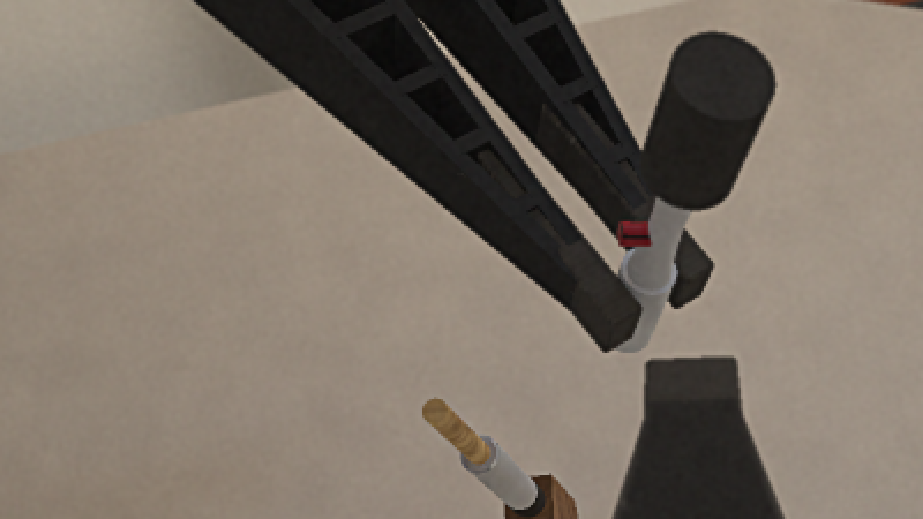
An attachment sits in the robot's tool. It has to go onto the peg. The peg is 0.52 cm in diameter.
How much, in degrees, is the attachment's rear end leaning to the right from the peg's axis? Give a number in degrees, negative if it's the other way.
18
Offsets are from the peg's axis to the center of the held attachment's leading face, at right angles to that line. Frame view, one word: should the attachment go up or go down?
down
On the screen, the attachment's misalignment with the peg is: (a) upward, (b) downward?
(a) upward
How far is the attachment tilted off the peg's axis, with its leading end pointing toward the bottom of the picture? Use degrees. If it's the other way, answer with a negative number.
8
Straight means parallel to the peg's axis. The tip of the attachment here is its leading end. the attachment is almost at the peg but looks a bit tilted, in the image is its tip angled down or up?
its tip is angled down.
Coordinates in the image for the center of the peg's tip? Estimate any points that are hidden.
(434, 410)
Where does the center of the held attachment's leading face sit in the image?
(625, 330)
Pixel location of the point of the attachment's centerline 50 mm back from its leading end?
(687, 169)
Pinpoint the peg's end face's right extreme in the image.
(447, 410)
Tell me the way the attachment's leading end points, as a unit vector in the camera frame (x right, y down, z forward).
[-0.21, 0.38, 0.90]
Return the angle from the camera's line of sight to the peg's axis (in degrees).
24°
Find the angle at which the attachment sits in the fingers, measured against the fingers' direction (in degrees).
90°
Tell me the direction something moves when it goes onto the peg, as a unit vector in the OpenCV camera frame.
[0.11, 0.25, 0.96]
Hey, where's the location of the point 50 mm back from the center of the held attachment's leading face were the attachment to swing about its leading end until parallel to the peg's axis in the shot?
(577, 211)
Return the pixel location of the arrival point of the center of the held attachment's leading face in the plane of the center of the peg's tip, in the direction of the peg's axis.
(637, 359)
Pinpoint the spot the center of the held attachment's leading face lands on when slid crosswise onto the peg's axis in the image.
(409, 386)
